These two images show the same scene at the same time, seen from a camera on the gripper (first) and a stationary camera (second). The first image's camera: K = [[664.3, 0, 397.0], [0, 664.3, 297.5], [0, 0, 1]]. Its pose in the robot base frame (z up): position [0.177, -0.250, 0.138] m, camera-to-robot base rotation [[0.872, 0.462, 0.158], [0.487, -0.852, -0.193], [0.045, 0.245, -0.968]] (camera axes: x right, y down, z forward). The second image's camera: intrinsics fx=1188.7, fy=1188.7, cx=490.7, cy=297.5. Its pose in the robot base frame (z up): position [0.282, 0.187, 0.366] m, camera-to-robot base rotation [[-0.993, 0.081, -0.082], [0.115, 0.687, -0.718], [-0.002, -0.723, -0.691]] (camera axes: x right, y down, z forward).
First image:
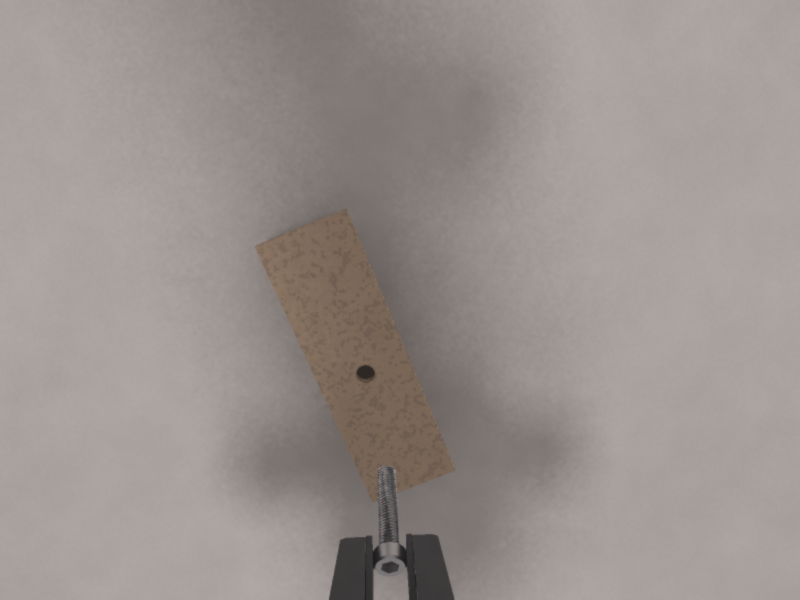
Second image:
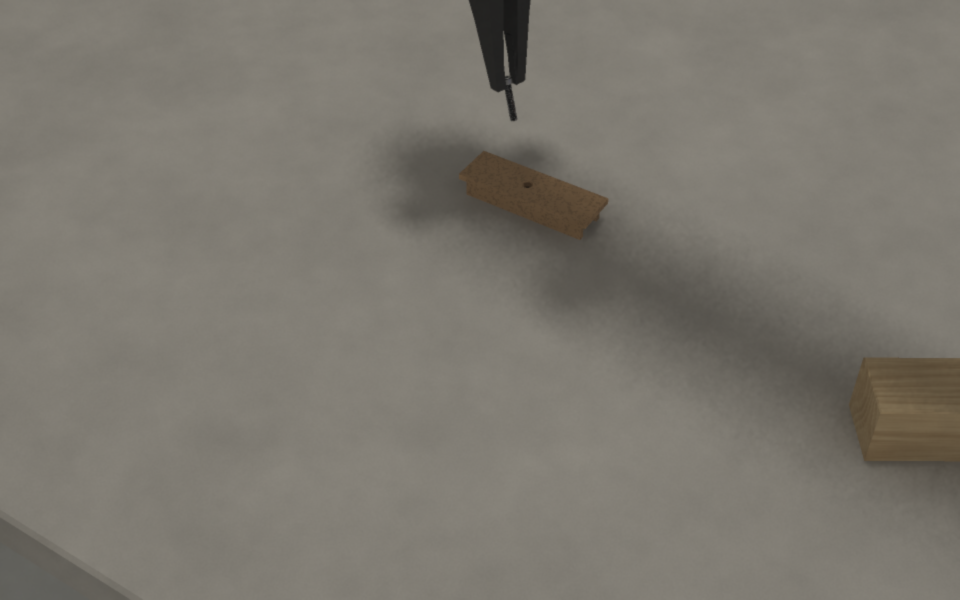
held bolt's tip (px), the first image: (386, 471)
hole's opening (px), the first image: (365, 374)
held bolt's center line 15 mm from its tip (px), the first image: (388, 531)
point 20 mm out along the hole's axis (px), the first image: (365, 405)
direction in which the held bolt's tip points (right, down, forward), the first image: [-0.04, -0.53, 0.85]
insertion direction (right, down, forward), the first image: [-0.05, -0.25, 0.97]
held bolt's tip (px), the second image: (513, 120)
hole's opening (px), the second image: (527, 184)
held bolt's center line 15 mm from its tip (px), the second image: (508, 92)
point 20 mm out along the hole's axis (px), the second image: (528, 153)
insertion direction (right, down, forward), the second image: [0.00, 0.72, 0.69]
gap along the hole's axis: 0.0391 m
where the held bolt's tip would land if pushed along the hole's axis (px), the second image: (513, 180)
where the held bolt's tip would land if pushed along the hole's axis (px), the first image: (382, 398)
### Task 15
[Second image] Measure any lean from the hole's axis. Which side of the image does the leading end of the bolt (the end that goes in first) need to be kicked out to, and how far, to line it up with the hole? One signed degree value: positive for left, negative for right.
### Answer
11°
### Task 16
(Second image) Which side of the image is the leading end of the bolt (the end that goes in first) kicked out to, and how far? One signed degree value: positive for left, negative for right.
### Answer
-11°
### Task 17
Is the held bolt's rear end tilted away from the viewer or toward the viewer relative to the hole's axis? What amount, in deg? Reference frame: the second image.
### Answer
14° away
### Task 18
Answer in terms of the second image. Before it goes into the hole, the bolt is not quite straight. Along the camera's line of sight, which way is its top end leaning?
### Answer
Away from the camera
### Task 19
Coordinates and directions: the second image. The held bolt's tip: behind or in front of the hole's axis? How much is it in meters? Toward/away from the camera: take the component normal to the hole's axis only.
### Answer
0.0028 m behind
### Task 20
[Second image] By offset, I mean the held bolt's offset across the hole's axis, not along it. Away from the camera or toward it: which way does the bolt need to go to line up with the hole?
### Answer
toward
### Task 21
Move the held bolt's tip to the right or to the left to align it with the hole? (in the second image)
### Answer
right
